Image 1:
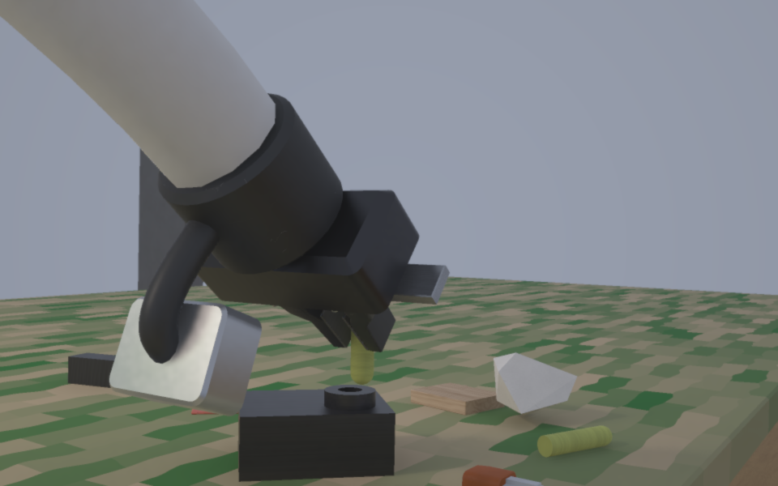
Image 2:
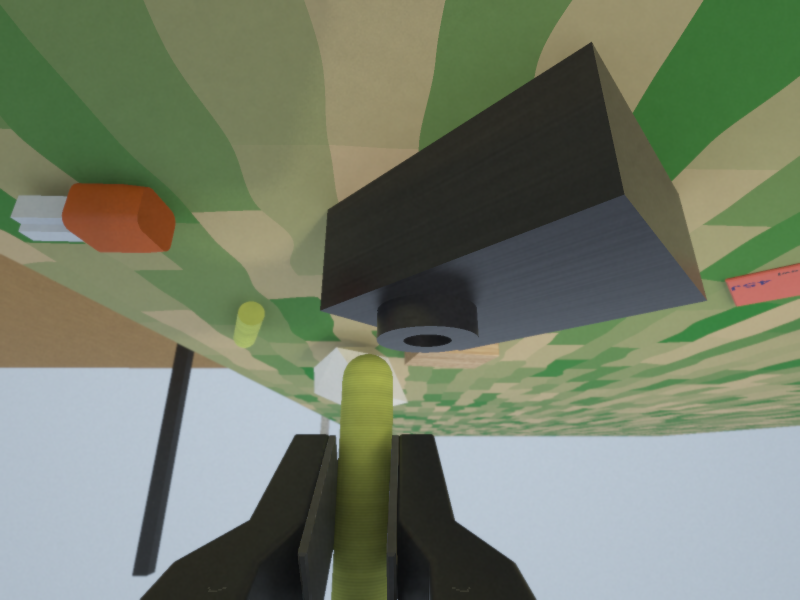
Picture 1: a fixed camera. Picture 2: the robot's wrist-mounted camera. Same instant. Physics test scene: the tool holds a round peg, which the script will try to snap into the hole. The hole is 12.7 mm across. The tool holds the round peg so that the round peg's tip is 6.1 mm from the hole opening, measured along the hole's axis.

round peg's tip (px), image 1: (361, 384)
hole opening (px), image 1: (350, 389)
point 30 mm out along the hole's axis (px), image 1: (351, 331)
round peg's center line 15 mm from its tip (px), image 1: (362, 354)
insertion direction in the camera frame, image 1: [-0.02, 1.00, 0.02]
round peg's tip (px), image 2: (368, 354)
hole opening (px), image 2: (427, 340)
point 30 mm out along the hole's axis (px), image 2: (429, 464)
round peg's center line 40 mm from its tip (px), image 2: (362, 551)
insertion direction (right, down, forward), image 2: [0.00, -0.94, 0.35]
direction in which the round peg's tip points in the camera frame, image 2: [0.00, -0.94, 0.35]
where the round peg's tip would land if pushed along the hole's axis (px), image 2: (369, 329)
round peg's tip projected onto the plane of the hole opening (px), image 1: (361, 396)
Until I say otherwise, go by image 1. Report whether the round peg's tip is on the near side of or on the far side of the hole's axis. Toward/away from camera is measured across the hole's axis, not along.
near side
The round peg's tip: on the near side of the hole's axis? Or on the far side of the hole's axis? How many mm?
near side, 17 mm
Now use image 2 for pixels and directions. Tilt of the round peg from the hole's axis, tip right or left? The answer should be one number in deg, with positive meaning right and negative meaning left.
0.0
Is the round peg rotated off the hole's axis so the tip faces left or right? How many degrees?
0.0°
